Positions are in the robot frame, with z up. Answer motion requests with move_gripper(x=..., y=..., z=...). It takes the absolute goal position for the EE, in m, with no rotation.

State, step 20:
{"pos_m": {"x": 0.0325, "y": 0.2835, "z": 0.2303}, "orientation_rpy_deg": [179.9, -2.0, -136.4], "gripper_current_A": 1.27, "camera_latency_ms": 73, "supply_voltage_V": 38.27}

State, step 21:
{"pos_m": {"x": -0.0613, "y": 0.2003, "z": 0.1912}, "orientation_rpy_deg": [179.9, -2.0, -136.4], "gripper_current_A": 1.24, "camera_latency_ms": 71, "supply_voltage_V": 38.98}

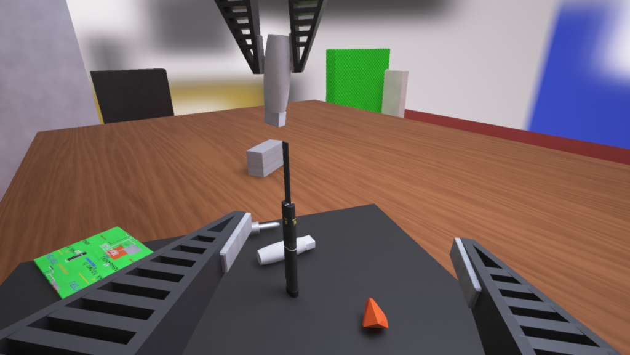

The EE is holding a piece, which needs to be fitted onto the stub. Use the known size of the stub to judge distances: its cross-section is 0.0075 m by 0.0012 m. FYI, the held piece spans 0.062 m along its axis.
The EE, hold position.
move_gripper(x=-0.0613, y=0.2003, z=0.1912)

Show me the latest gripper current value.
1.24 A
